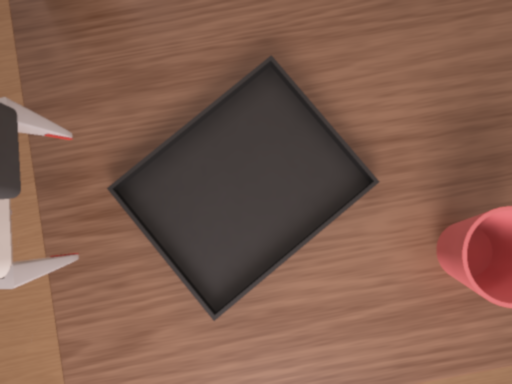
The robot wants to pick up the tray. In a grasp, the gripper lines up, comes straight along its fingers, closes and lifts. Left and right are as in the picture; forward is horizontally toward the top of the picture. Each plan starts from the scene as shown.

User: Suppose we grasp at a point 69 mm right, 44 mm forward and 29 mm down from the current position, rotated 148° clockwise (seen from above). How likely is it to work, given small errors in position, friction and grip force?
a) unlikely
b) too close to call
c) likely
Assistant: c

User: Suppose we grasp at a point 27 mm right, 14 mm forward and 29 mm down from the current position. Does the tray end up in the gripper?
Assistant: No.

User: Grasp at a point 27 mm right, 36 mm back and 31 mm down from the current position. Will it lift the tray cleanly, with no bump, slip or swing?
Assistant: No.

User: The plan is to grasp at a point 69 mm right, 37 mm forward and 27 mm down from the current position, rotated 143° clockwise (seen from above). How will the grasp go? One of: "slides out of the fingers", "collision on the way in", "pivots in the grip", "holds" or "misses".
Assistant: holds

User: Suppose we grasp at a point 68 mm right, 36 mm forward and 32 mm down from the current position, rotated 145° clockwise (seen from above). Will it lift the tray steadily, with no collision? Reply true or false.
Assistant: true
